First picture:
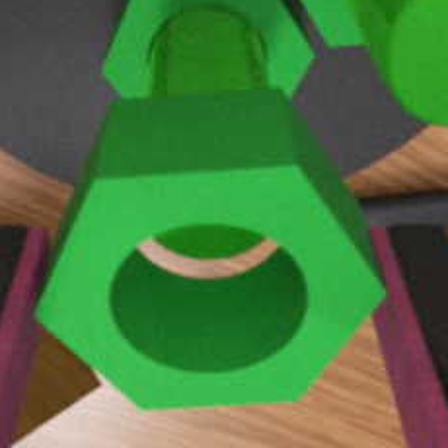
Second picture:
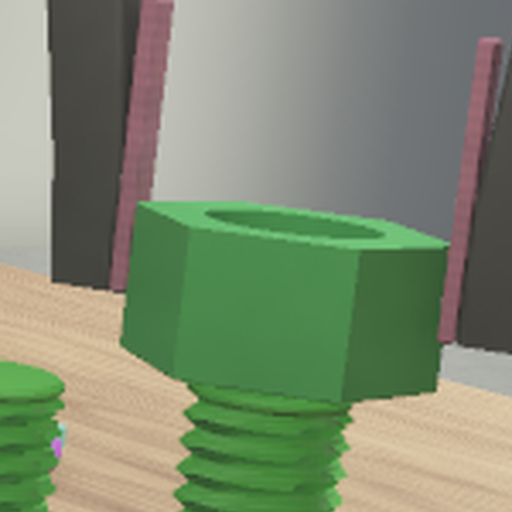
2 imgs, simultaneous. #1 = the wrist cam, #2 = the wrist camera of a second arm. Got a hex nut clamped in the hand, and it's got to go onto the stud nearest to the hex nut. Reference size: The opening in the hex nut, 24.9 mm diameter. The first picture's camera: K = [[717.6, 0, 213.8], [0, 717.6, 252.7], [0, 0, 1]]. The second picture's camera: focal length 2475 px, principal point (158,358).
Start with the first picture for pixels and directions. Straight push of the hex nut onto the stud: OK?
Yes. It's lined up and straight, so push it straight on.
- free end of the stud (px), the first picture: (209,202)
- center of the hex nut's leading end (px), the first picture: (207,212)
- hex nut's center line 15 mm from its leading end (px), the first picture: (208,277)
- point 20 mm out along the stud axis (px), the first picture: (211,289)
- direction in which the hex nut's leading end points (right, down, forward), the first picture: [-0.01, -0.61, 0.79]
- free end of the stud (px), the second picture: (271,386)
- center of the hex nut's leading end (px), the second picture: (276,370)
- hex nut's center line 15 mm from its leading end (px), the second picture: (289,262)
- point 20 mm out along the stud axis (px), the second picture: (289,243)
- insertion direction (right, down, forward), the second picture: [-0.12, 0.98, 0.17]
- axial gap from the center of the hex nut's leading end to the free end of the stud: 2.3 mm
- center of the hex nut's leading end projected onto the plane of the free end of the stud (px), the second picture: (274,386)
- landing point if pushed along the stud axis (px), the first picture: (207,204)
